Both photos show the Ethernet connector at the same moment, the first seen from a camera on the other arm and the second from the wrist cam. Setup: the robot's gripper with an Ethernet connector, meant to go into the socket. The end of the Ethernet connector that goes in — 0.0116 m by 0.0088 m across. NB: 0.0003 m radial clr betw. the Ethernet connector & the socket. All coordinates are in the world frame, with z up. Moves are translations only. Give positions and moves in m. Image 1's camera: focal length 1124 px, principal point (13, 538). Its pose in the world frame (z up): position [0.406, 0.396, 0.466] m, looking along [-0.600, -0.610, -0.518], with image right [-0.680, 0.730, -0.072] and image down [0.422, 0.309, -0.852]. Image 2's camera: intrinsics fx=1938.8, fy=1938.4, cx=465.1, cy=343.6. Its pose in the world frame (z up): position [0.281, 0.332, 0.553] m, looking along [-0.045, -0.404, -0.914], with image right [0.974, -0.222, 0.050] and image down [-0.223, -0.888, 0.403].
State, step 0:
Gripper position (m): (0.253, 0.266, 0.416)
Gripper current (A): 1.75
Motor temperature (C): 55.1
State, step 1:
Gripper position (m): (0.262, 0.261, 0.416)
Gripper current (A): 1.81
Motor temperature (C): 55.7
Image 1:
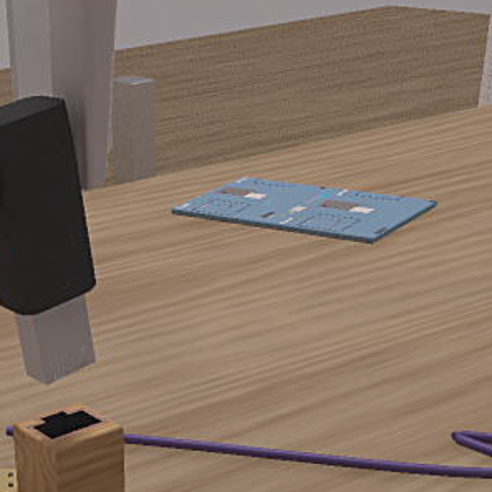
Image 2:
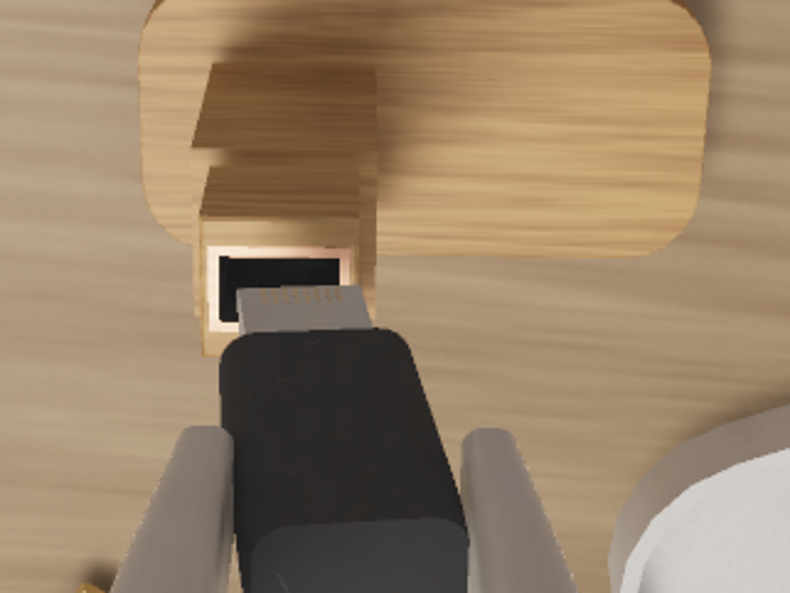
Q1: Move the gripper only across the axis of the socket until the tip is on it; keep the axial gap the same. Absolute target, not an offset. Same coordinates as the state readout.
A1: (0.259, 0.259, 0.416)

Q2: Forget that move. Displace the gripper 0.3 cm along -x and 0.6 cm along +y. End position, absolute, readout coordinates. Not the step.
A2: (0.259, 0.267, 0.416)

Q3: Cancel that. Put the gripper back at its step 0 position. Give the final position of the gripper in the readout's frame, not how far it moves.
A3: (0.253, 0.266, 0.416)
